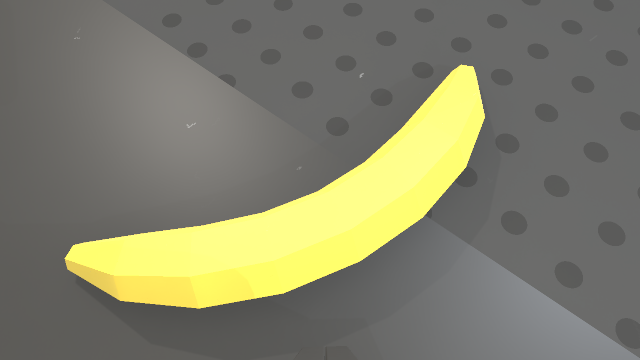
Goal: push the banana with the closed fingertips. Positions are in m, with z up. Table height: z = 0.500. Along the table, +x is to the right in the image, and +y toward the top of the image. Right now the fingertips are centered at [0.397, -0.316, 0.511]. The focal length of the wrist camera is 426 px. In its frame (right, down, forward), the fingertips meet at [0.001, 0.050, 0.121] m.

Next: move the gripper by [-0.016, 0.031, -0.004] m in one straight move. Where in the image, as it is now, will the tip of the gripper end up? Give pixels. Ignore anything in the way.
[276, 252]

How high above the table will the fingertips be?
0.007 m

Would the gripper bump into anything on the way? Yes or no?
Yes
